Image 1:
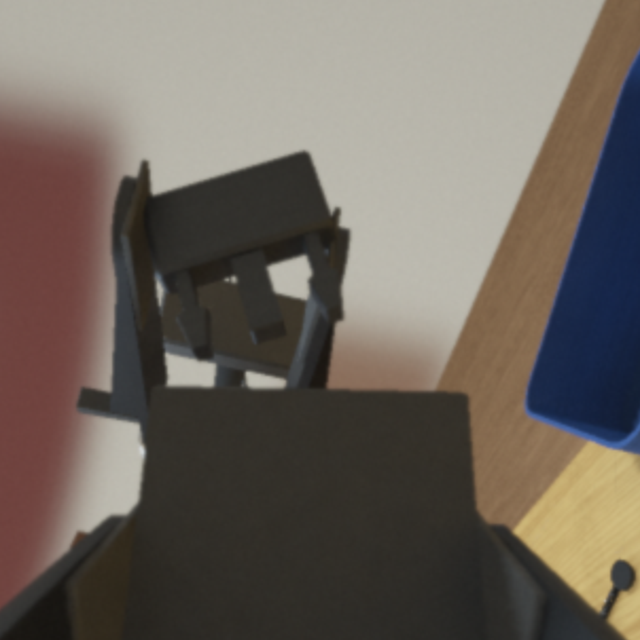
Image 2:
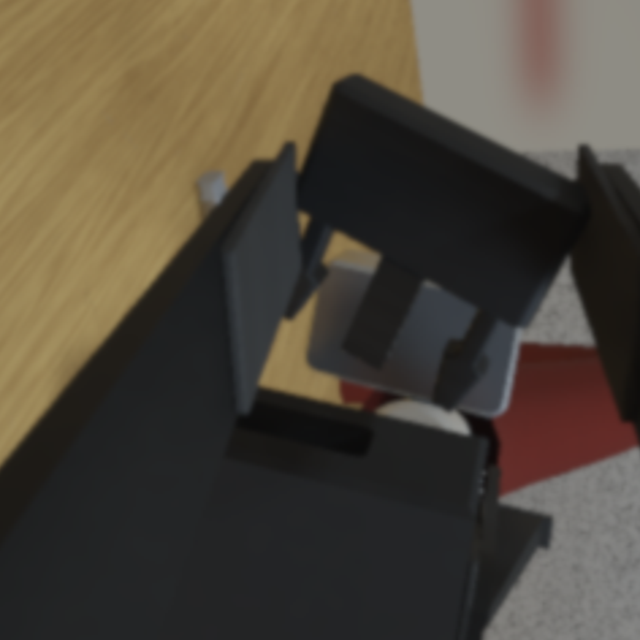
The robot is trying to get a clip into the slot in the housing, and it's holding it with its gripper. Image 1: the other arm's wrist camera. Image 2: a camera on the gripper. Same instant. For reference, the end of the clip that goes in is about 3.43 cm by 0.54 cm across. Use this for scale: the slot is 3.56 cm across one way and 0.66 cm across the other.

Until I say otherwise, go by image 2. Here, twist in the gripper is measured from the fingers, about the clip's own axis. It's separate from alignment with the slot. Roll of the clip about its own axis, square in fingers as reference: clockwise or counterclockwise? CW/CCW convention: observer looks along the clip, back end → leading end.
Clockwise

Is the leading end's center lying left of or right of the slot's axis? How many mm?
15.1 mm right

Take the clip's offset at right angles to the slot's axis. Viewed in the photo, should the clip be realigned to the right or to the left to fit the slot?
Left

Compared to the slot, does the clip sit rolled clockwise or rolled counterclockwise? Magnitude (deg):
6.0° clockwise

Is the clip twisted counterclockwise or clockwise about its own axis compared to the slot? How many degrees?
6.0° clockwise

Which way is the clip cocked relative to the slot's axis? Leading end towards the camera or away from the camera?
Away

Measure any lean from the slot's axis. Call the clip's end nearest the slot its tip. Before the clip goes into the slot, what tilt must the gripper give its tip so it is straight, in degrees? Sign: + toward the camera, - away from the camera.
+4.9°
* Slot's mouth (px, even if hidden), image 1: (342, 406)
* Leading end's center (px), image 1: (269, 334)
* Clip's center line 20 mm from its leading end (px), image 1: (246, 255)
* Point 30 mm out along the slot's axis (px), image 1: (343, 279)
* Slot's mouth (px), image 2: (263, 417)
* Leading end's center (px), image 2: (365, 352)
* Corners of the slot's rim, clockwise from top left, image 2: (171, 380), (376, 429), (365, 459), (150, 406)
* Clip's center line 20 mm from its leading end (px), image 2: (413, 248)
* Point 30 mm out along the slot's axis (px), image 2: (269, 251)
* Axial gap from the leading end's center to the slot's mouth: 14.1 mm
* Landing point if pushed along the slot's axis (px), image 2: (358, 426)
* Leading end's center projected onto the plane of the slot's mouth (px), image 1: (265, 397)
